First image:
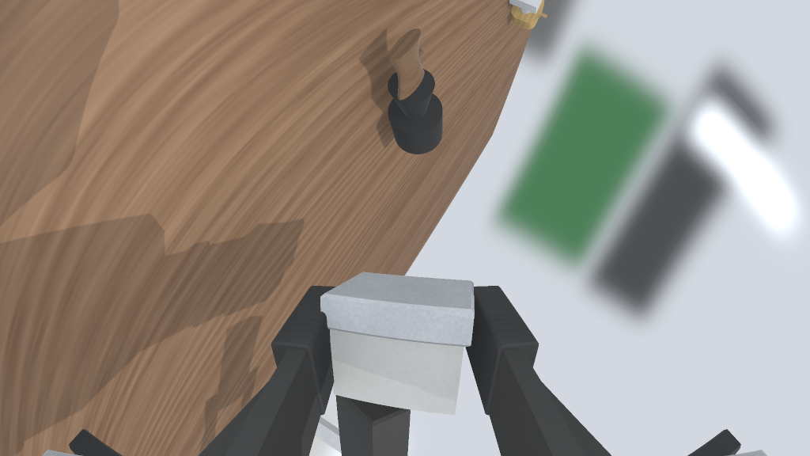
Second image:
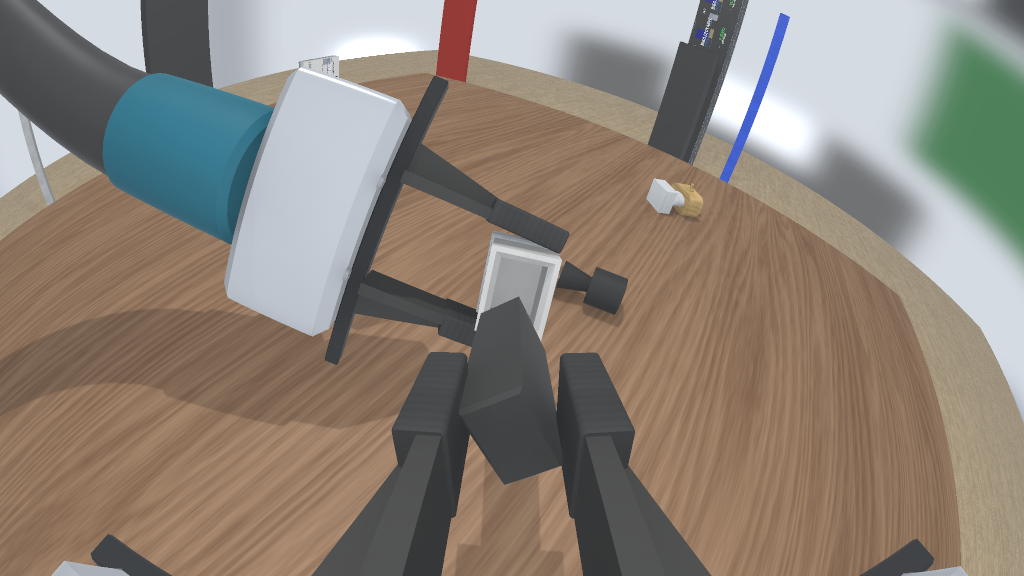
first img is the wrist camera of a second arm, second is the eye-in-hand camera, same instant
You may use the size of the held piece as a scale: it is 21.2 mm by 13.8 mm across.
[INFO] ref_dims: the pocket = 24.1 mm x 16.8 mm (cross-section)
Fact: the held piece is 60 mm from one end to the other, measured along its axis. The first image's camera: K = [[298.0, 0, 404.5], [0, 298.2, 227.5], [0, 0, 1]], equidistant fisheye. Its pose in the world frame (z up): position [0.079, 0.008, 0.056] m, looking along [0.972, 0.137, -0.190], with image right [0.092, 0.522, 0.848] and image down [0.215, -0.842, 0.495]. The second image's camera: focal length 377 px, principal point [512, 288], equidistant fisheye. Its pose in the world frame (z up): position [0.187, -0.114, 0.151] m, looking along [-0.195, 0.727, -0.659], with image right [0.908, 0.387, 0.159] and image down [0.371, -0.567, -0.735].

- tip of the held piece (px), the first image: [371, 398]
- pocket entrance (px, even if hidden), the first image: [402, 382]
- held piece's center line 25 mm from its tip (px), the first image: [372, 451]
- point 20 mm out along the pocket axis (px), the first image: [400, 431]
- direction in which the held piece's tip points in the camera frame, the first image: [0.04, -1.00, -0.07]
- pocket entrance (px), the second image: [517, 296]
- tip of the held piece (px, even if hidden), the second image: [513, 331]
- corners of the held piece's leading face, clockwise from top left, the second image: [484, 313], [517, 299], [541, 348], [509, 361]
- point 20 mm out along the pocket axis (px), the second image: [517, 314]
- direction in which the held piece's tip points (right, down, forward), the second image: [0.01, -0.25, 0.97]
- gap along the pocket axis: 9 mm
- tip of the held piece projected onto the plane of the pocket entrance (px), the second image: [513, 322]
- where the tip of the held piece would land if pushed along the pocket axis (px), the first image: [371, 375]
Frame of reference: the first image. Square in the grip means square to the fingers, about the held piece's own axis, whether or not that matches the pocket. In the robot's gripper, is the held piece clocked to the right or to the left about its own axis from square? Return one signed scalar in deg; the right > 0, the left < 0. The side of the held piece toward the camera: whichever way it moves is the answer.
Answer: -25
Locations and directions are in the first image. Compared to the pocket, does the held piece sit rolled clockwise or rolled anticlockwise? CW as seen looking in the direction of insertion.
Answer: anticlockwise
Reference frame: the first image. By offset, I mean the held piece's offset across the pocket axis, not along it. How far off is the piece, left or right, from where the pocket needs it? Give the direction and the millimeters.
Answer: 9 mm left
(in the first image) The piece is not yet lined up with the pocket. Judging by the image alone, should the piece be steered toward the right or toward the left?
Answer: Toward the right
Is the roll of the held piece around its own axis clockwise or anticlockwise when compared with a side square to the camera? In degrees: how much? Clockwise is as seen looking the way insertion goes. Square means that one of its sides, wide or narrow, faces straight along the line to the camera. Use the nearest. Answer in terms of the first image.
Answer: clockwise, 34°
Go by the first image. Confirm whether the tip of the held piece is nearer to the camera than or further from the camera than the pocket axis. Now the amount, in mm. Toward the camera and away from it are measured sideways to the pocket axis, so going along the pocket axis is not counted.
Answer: further, 3 mm
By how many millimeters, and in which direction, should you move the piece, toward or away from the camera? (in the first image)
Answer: 3 mm toward the camera
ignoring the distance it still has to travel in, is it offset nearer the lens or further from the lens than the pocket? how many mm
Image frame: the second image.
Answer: further from the lens, 10 mm
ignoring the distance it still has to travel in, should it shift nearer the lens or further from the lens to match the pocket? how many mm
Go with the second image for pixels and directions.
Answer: nearer the lens, 10 mm
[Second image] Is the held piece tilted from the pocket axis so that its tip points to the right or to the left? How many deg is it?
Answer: 0°
